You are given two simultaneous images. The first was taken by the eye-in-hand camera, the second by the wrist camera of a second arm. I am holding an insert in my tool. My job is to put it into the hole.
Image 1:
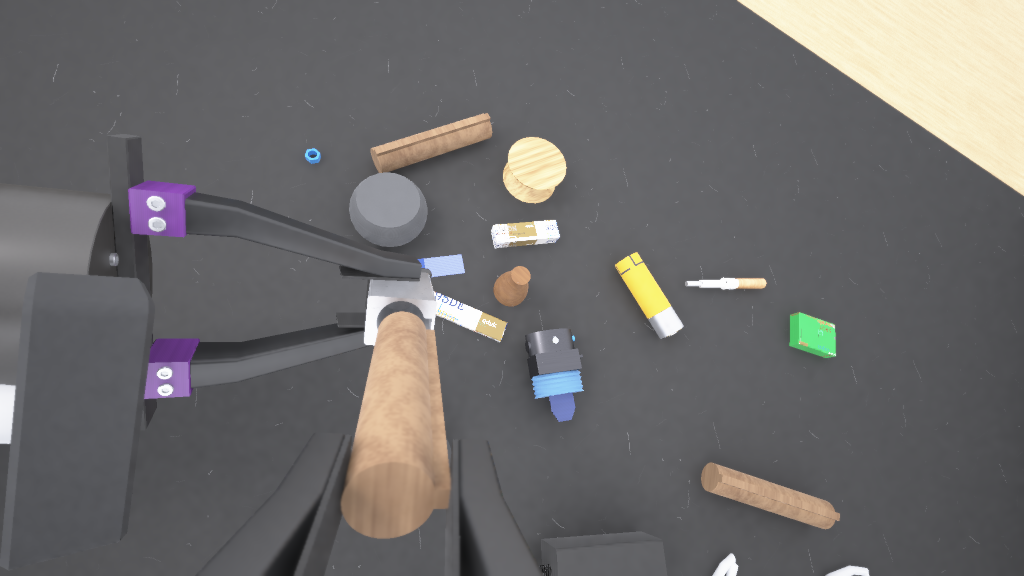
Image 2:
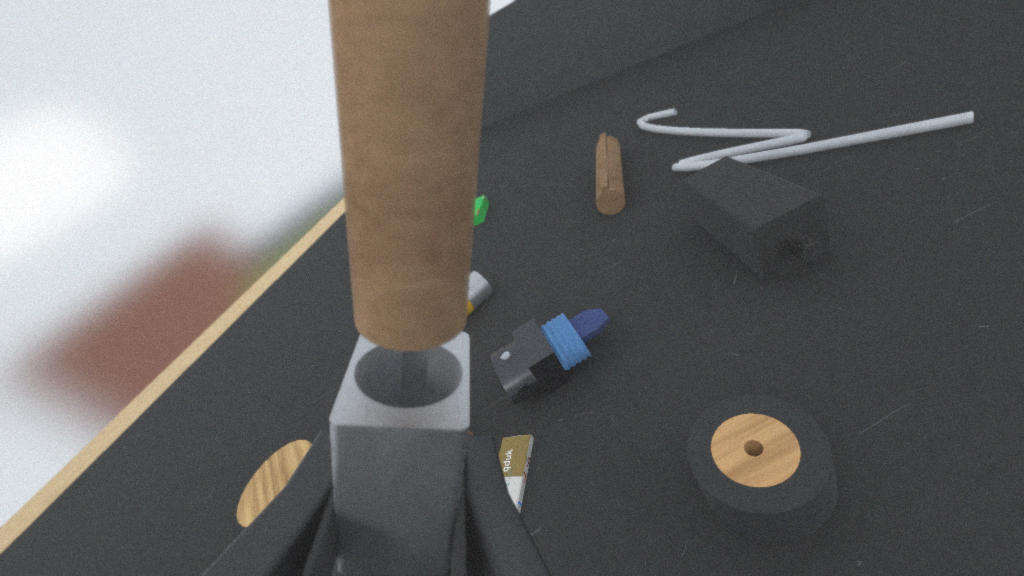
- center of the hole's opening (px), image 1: [400, 322]
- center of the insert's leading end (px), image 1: [402, 334]
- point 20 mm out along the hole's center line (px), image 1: [401, 341]
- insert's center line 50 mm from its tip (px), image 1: [397, 392]
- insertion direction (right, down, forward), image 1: [-0.25, -0.32, 0.91]
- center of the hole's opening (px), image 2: [410, 370]
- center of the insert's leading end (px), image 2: [412, 316]
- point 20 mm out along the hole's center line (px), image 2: [414, 282]
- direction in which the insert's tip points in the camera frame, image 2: [-0.11, 0.85, 0.52]
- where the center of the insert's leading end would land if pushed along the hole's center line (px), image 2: [409, 369]
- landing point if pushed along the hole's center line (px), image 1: [401, 322]
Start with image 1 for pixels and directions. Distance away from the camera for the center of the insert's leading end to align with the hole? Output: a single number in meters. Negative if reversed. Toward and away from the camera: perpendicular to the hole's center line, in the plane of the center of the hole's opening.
0.0001
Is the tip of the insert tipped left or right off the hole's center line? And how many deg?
right, 3 degrees
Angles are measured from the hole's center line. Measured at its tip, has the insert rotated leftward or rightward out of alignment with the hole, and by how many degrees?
Rightward, 3°
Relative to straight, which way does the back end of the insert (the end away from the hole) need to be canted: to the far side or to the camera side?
Far side
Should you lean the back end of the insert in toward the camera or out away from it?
away
